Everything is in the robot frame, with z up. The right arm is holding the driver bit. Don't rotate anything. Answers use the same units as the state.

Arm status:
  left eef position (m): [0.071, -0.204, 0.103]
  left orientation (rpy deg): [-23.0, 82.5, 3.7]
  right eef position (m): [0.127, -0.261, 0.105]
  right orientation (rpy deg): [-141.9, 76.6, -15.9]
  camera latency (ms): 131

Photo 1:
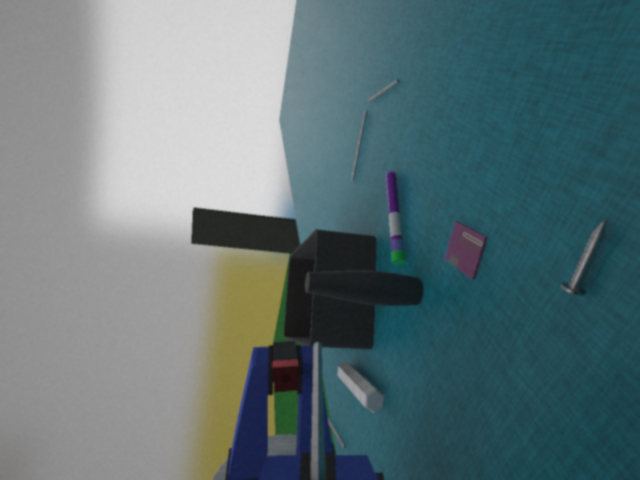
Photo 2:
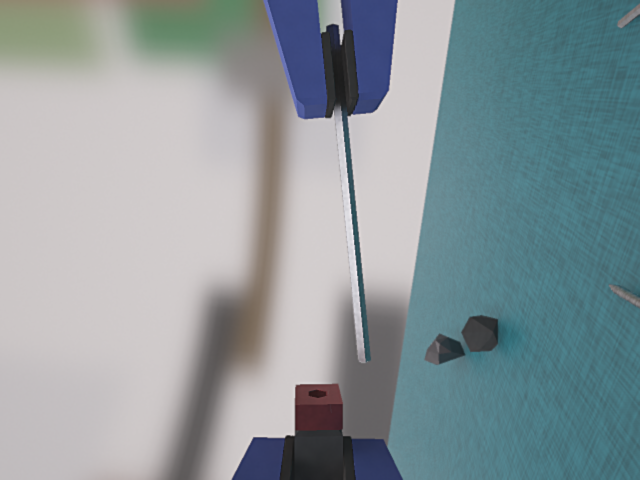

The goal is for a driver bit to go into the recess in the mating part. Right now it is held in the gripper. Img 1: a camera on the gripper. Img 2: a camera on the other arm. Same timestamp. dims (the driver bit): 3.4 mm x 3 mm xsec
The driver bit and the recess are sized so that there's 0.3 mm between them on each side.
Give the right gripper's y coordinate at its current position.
-0.261 m
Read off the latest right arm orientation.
[-141.9, 76.6, -15.9]
